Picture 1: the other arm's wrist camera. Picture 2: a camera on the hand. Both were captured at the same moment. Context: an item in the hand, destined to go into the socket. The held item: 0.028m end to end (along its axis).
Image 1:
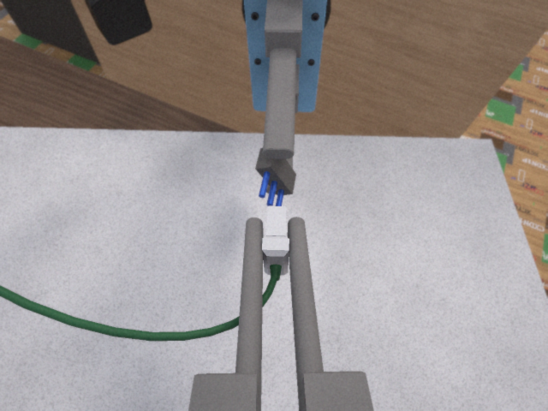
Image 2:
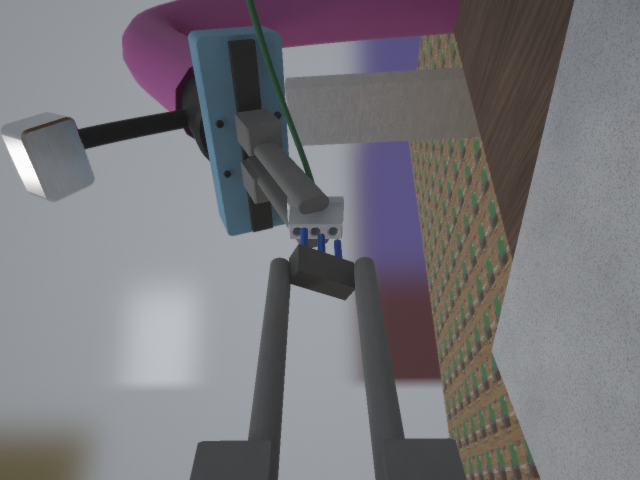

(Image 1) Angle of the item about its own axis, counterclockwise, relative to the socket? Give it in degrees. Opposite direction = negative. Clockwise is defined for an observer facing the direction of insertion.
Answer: -27
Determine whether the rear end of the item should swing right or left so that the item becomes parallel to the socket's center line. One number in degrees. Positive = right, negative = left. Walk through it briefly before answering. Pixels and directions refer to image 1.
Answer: Leading end at [269, 205]
20 mm back along its center line: [276, 172]
If it were straight, that would be at [271, 172]
The difference has a component of 5.5 px right
At about 1.92 px/mm, that's 5.5 / 1.92 = 2.9 mm
Its rear end leans asin(2.9 / 20) = 8° that way, so its leading end points left
Answer: -8
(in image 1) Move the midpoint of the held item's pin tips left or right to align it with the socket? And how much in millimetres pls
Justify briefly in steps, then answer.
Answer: Leading end at [269, 205], socket at [277, 218]
Gap along the axis ≈ 8.7 mm
Pushed straight in, it lands at [268, 220]
Its miss has a component of 8.3 px left
Scale that way ≈ 2.09 px/mm
Offset = 8.3 / 2.09 = 4.0 mm
Answer: right, 4.0 mm
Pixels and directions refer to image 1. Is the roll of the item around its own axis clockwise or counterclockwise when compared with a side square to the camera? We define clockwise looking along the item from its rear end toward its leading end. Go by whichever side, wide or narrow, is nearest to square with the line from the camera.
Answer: clockwise
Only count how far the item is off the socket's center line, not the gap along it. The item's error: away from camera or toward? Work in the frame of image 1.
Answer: Away from the camera.
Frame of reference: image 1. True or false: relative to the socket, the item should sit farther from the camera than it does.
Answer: False
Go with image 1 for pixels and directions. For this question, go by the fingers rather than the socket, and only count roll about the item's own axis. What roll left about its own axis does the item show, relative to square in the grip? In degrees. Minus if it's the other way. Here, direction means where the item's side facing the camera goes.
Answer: 27
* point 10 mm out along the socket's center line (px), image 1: [277, 200]
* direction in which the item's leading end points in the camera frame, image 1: [-0.18, 0.85, -0.50]
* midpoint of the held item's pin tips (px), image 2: [321, 236]
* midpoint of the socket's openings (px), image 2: [315, 232]
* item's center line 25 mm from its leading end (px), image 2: [322, 280]
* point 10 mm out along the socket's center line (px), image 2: [315, 245]
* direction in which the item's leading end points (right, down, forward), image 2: [-0.02, -0.70, 0.71]
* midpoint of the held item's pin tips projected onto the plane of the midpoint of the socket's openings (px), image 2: [320, 224]
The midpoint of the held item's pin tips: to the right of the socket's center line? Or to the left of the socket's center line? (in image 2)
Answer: right
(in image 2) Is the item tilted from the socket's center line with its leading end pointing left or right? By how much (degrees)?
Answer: 0°
